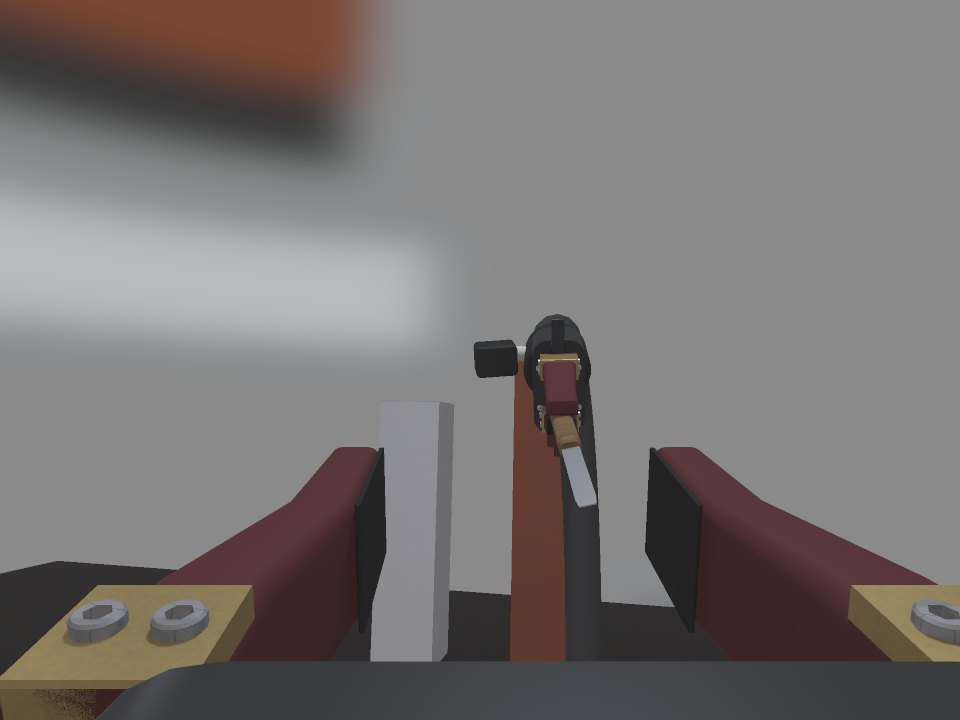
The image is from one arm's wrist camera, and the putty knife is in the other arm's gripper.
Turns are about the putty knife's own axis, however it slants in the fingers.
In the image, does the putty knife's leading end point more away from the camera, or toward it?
toward
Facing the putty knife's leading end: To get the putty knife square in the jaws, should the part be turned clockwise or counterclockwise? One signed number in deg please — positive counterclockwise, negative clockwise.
-10
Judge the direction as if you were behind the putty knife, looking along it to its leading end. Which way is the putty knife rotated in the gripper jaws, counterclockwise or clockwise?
clockwise
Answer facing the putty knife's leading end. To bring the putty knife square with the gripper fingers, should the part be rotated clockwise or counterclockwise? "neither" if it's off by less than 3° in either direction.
clockwise
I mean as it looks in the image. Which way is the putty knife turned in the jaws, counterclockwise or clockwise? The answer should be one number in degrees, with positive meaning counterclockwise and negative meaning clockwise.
10
